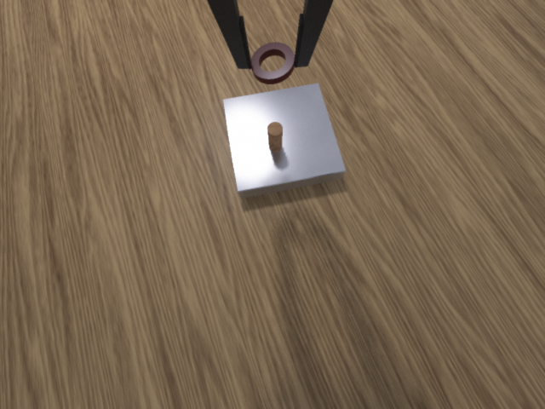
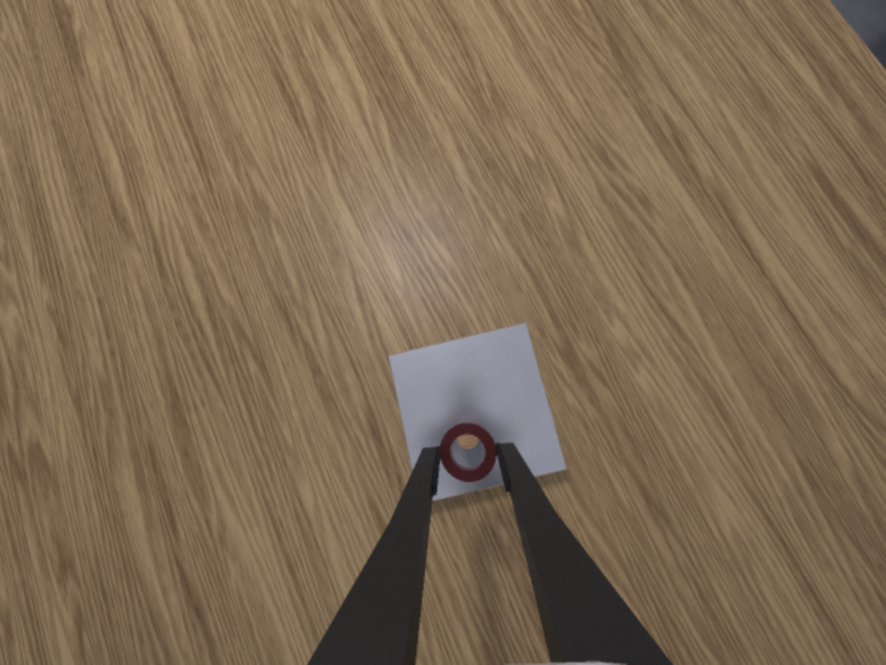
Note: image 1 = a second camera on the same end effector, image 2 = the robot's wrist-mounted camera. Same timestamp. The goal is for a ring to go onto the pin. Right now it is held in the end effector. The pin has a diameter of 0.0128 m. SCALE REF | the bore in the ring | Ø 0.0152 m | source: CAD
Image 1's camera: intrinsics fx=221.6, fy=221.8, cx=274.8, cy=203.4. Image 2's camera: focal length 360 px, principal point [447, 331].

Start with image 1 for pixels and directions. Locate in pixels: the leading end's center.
[273, 66]

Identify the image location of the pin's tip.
[274, 128]

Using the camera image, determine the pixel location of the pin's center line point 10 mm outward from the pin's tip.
[274, 120]

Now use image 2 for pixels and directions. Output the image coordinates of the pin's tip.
[467, 437]

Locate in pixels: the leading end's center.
[468, 450]

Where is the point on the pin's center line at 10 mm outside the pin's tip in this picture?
[468, 440]

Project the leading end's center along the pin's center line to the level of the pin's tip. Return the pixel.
[467, 434]

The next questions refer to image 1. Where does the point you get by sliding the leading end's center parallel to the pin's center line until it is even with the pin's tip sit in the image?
[274, 126]

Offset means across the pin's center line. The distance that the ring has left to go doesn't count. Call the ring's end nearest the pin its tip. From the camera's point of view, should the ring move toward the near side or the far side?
Toward the near side.
